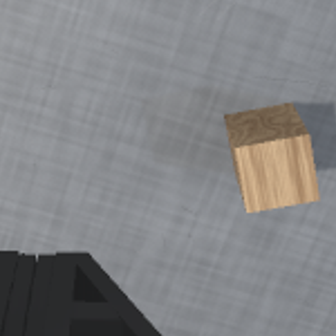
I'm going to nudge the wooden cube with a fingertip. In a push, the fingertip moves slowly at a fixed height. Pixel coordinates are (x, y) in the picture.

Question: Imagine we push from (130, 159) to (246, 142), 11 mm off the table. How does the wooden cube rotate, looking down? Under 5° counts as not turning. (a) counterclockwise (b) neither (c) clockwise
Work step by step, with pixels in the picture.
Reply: In the picture, it goes mostly right.
The center of mass is at (270, 156).
The push's line passes above the center of mass.
Pushing right, above the center of mass, turns it clockwise.
Answer: c
